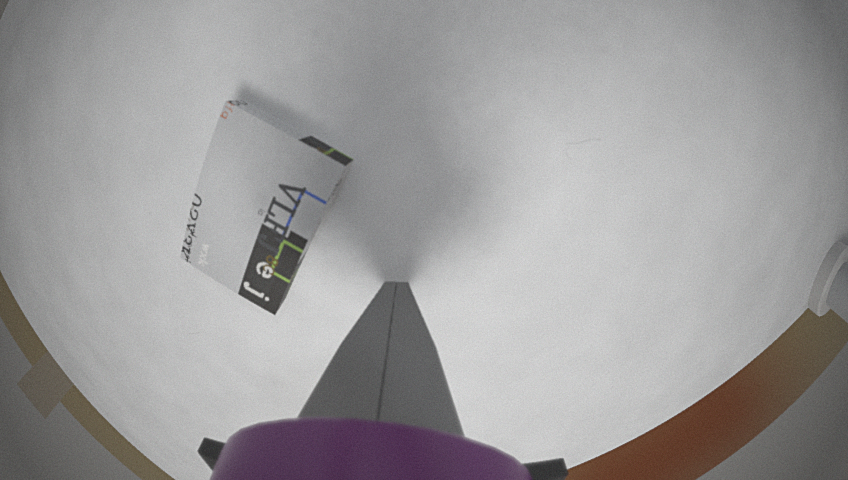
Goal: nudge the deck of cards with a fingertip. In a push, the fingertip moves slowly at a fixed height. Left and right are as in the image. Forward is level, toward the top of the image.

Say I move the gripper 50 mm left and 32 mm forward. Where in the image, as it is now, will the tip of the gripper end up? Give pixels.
(289, 229)

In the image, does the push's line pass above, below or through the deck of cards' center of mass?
Through it

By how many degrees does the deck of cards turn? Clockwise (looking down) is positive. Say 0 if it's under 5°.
0

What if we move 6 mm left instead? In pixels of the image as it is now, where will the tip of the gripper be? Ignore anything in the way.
(385, 289)

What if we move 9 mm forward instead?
(396, 274)
